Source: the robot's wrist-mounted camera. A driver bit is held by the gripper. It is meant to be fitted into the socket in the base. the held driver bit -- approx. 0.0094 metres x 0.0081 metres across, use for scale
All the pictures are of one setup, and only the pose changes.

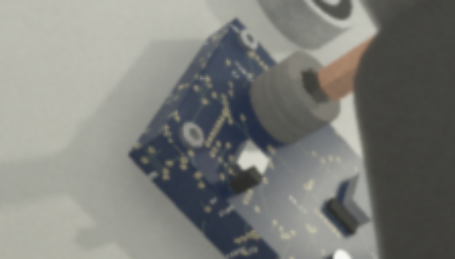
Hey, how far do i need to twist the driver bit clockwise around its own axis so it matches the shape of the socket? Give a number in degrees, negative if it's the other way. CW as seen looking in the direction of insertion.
4

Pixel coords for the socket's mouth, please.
(315, 85)

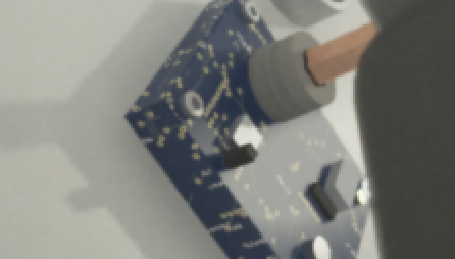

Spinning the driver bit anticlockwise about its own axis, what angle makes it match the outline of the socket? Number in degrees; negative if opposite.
0

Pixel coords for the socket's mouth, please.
(314, 67)

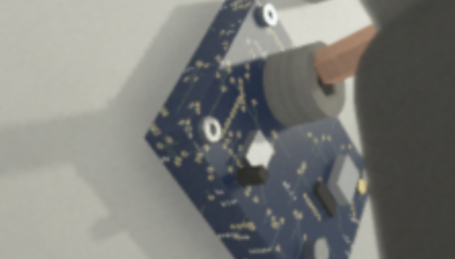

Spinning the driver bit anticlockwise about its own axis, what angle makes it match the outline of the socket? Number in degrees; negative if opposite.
16

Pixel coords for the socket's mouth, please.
(327, 78)

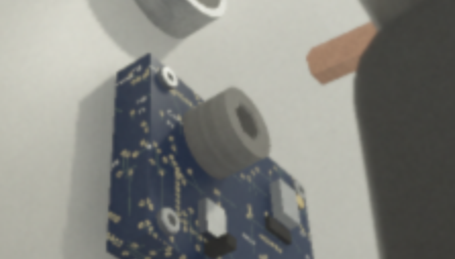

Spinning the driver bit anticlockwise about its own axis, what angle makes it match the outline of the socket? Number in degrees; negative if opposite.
-1

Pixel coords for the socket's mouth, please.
(248, 121)

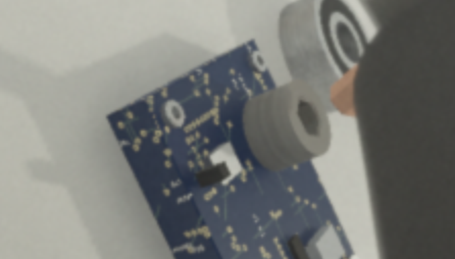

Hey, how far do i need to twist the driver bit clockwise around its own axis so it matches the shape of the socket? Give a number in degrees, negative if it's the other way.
-2

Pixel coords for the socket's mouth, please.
(309, 117)

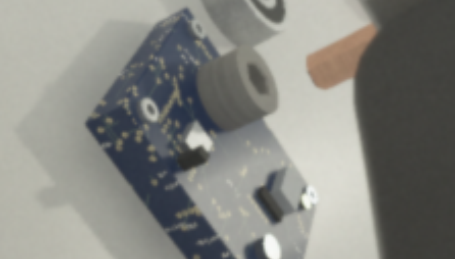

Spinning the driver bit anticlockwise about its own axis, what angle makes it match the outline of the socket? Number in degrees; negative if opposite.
10

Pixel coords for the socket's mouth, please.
(258, 78)
